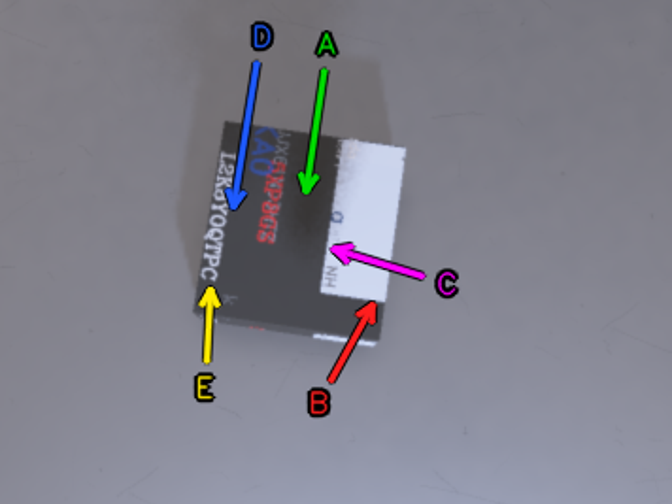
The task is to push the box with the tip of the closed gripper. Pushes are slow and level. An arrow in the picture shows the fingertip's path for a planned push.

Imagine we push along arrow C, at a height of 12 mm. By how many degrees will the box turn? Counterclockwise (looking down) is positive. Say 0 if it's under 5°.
0
